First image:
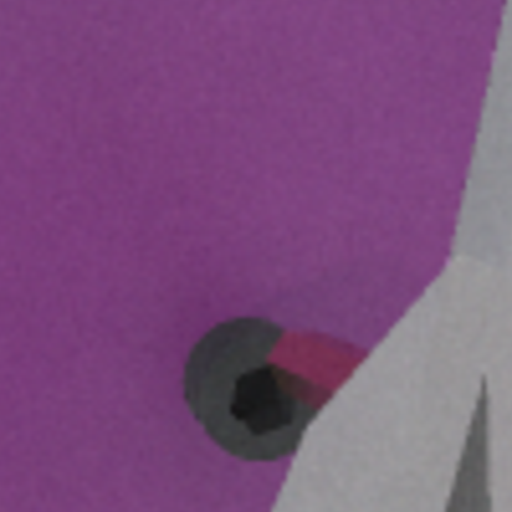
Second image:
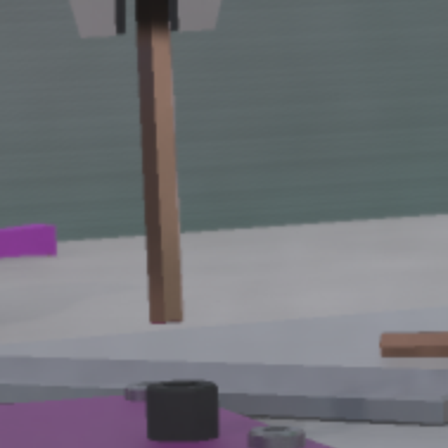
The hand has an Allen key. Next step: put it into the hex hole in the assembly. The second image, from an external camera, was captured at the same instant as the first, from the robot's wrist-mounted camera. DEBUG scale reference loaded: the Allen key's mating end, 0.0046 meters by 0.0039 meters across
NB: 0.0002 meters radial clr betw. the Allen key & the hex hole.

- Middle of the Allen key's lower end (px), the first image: (299, 361)
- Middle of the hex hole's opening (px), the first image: (265, 399)
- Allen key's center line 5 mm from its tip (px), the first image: (321, 370)
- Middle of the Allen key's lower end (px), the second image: (167, 323)
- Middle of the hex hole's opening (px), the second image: (181, 384)
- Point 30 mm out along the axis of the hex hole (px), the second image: (174, 135)
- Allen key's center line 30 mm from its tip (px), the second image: (155, 78)
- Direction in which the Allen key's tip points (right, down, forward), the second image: [0.05, 1.00, 0.03]
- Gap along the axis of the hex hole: 7 mm
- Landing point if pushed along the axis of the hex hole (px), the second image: (168, 380)
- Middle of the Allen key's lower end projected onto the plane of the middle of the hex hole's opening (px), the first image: (275, 338)
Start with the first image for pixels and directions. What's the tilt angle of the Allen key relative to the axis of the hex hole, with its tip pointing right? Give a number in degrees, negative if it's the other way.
-2
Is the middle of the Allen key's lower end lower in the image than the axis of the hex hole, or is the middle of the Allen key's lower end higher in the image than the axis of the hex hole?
Higher
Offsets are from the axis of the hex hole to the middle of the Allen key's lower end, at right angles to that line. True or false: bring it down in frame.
True
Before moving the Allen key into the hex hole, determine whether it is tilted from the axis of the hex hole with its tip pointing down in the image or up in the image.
Down
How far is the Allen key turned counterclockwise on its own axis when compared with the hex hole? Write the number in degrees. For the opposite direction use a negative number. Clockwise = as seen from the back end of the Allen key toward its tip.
-24
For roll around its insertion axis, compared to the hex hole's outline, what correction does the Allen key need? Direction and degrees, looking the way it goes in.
Counterclockwise 24°
